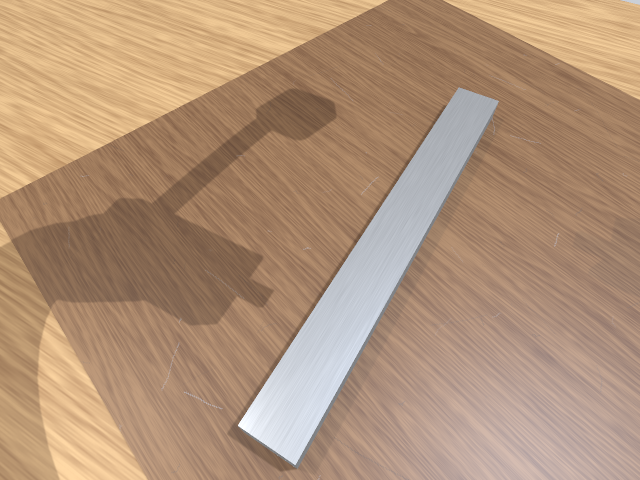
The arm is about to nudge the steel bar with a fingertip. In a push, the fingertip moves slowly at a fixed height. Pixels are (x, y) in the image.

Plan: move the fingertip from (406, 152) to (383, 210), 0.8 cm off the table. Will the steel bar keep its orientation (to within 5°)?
Yes
